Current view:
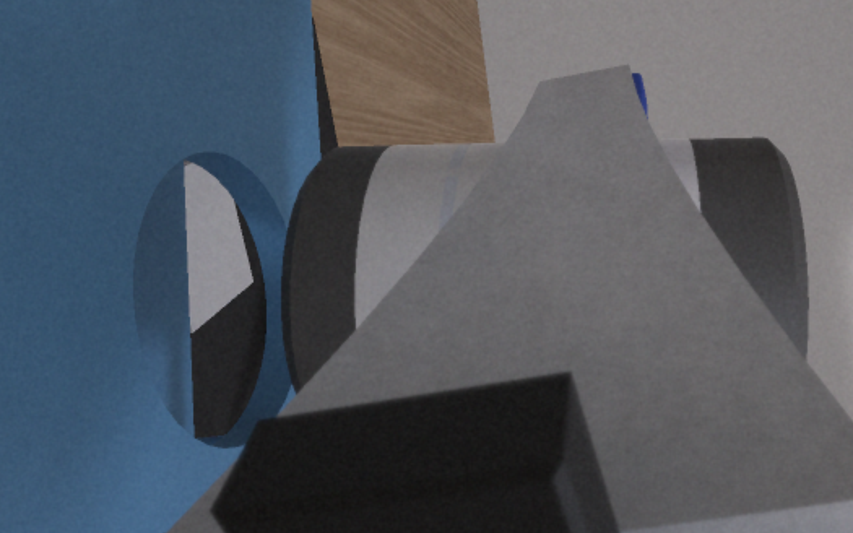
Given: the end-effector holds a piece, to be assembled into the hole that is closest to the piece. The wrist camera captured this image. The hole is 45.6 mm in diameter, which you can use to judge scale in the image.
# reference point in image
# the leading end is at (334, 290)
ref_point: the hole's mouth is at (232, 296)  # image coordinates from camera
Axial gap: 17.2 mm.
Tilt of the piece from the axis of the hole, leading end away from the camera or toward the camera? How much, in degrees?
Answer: toward, 5°

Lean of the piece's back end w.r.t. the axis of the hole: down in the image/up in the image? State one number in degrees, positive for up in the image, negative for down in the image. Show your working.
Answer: Leading end at (334, 290)
50 mm back along its center line: (662, 282)
If it were straight, that would be at (660, 248)
The difference has a component of 34.7 px down in the image
At about 6.67 px/mm, that's 34.7 / 6.67 = 5.2 mm
Its back end leans asin(5.2 / 50) = 6° that way, so its leading end points up in the image
So: -6

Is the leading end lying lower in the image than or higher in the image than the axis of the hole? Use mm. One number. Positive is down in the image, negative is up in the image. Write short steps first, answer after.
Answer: Leading end at (334, 290), hole at (232, 296)
Gap along the axis ≈ 17.2 mm
Pushed straight in, it lands at (226, 303)
Its miss has a component of 6.5 px down in the image
Scale that way ≈ 6.47 px/mm
Offset = 6.5 / 6.47 = 1.0 mm
So: 1.0

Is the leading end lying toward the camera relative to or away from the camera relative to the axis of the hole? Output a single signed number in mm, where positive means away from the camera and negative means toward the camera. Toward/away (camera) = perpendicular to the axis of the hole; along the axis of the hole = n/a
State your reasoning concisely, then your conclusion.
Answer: Leading end at (334, 290), hole at (232, 296)
Gap along the axis ≈ 17.2 mm
Pushed straight in, it lands at (226, 303)
Its miss has a component of 6.3 px toward the camera
Scale that way ≈ 3.62 px/mm
Offset = 6.3 / 3.62 = 1.7 mm
So: -1.7

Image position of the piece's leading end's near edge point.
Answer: (280, 299)

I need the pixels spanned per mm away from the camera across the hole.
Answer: 3.6

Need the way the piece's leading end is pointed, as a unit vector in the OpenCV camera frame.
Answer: [-1.00, 0.02, -0.01]
